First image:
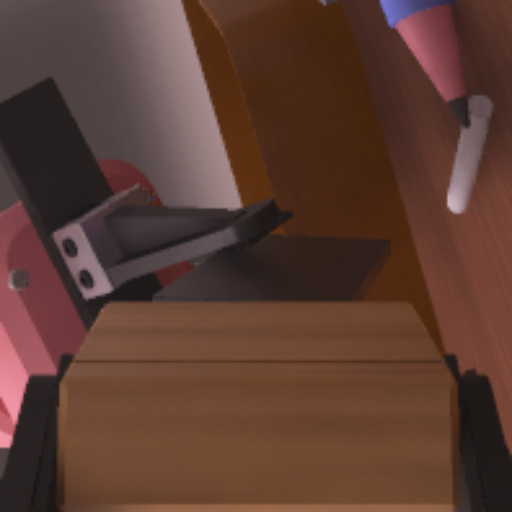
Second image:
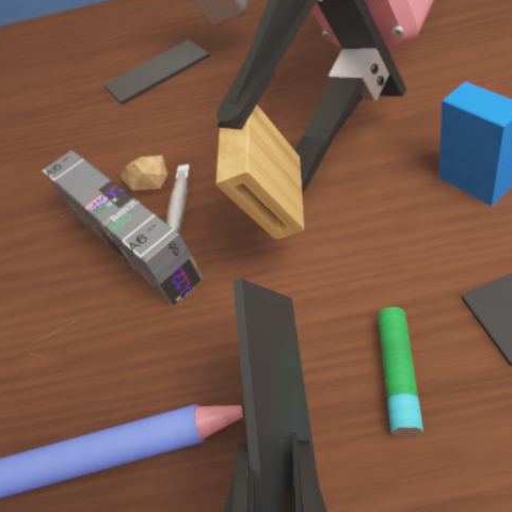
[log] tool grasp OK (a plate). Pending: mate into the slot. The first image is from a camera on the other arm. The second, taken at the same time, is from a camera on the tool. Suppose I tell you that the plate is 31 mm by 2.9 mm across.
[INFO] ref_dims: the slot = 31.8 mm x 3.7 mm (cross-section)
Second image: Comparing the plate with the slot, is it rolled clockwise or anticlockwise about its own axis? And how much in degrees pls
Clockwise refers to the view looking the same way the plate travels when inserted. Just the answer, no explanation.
Anticlockwise, 1 degree

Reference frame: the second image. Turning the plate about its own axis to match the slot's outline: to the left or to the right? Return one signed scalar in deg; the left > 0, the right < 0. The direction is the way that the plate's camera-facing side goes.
-1

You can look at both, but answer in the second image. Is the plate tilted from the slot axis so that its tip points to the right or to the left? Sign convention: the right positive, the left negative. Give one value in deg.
-6

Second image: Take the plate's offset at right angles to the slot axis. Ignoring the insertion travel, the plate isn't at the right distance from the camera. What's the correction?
Move it farther from the camera.

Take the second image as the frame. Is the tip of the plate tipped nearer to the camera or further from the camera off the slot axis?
Nearer

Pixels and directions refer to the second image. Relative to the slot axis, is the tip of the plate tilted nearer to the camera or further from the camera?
Nearer

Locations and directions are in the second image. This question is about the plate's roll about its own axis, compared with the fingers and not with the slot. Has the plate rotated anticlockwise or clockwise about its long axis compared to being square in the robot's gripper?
Anticlockwise

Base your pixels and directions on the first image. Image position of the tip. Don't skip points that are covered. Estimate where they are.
(248, 311)

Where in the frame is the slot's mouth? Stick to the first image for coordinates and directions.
(258, 354)

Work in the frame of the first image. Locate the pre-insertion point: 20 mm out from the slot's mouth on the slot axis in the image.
(258, 319)

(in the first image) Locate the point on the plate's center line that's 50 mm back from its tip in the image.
(300, 259)

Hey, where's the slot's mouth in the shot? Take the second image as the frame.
(263, 208)

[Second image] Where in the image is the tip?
(264, 289)

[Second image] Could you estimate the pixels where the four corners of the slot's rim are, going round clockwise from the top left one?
(233, 186), (243, 183), (288, 228), (280, 231)

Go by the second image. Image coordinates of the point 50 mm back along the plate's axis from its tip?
(286, 469)

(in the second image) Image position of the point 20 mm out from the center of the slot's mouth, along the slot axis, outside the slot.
(263, 258)

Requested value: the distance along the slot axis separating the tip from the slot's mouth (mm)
32.6 mm

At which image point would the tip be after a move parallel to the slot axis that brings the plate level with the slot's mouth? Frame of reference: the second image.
(264, 205)

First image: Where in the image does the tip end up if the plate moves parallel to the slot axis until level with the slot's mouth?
(245, 365)

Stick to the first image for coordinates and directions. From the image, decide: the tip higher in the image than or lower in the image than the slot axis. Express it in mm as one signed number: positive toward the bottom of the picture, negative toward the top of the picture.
+1.4

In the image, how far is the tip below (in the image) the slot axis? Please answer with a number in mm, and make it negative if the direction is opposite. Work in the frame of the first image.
+1.4
